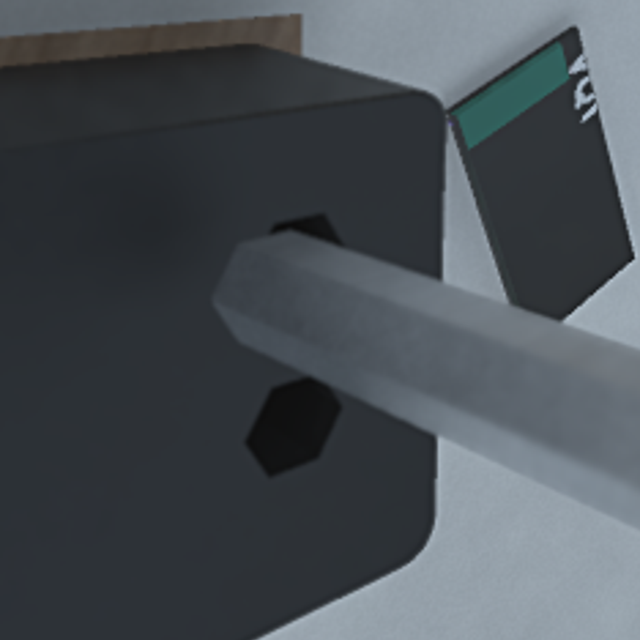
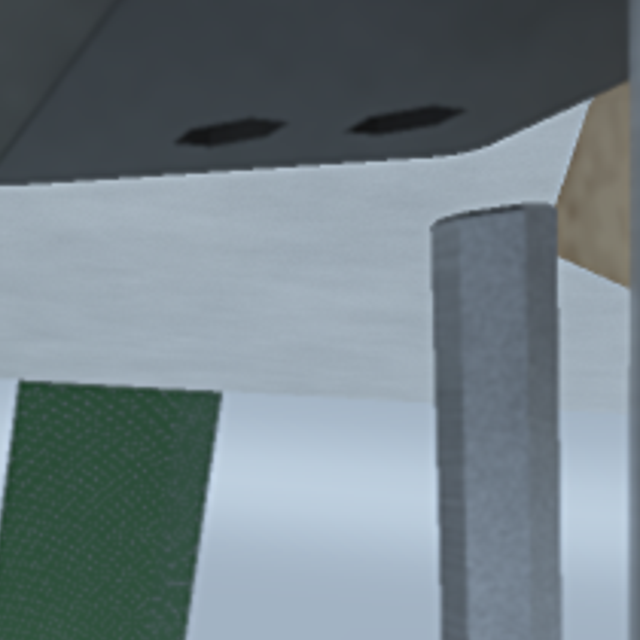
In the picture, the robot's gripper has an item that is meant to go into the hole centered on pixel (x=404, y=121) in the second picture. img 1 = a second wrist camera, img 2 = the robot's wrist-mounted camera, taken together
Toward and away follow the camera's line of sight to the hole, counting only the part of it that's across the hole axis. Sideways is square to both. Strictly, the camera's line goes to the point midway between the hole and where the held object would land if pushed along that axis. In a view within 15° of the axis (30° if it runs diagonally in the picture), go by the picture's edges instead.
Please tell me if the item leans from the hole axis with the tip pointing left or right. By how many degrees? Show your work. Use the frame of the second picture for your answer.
Tip at (492, 211)
30 mm back along its center line: (499, 580)
If it were straight, that would be at (494, 583)
The difference has a component of 5.2 px right
At about 13.9 px/mm, that's 5.2 / 13.9 = 0.4 mm
Its back end leans asin(0.4 / 30) = 1° that way, so its tip points left
Answer: 1° left
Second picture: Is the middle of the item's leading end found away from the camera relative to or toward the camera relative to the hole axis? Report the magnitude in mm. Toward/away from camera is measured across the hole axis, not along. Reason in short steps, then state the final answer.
The second picture: tip at (492, 211), hole at (404, 121)
The first picture: tip at (261, 283), hole at (298, 263)
Let g be the gap along the axis, d the offset away from the second picture's camera, and s the offset to the right in the second picture
s ≈ 6.3 mm
In the second picture it looks 7.9 mm out along the axis: 0.98 g + 0.21 d - 0.01 s = 7.9
In the first picture it looks 2.6 mm across the axis (down is positive): -0.89 d - 0.45 s = 2.6
Solving: g = 9.4 mm, d = -6.1 mm
Answer: 6.1 mm toward
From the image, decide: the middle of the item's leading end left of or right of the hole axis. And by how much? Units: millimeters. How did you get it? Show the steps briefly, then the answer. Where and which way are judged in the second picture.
Tip at (492, 211), hole at (404, 121)
Gap along the axis ≈ 9.4 mm
Pushed straight in, it lands at (491, 89)
Its miss has a component of 88.6 px right
Scale that way ≈ 13.95 px/mm
Offset = 88.6 / 13.95 = 6.4 mm
Answer: 6.4 mm right
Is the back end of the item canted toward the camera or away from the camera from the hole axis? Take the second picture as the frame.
Away
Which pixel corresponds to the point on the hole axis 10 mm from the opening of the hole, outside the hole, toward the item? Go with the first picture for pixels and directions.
(358, 293)
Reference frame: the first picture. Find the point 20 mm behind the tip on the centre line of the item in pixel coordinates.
(417, 346)
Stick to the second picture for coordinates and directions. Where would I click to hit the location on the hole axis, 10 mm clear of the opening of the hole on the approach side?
(405, 240)
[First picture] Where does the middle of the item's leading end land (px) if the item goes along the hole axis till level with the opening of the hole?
(207, 253)
